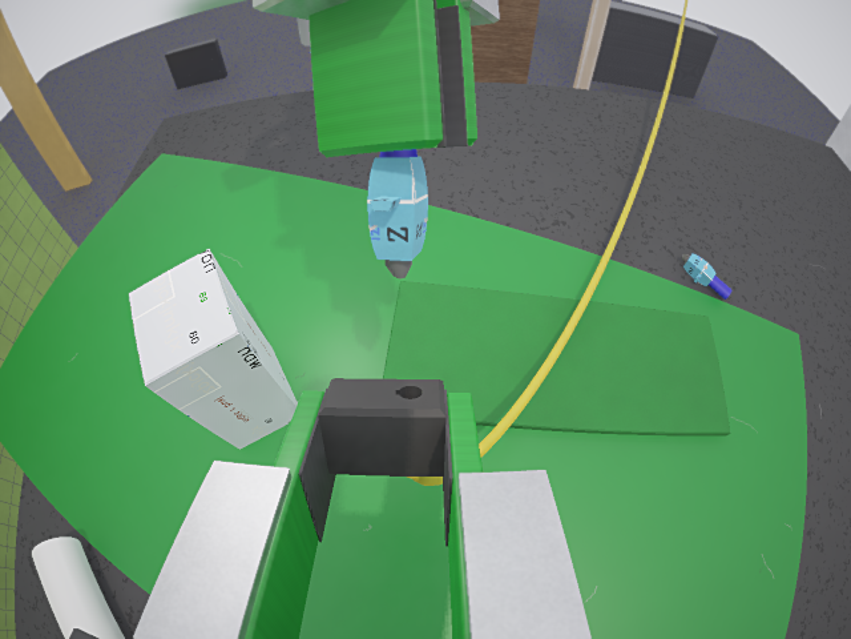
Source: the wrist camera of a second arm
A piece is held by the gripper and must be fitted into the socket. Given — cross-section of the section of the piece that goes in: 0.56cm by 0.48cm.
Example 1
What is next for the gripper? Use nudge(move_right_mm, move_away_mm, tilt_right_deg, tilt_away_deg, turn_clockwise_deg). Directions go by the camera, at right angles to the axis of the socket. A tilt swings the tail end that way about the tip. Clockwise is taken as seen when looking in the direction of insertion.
nudge(1.6, -3.6, 0, 0, -14)
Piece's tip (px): (400, 277)
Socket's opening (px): (410, 392)
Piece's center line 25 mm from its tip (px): (398, 156)
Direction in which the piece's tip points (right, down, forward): [0.00, 0.91, 0.41]
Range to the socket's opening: 9.6 cm
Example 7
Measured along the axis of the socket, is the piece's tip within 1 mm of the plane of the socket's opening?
No
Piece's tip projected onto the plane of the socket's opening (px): (403, 383)
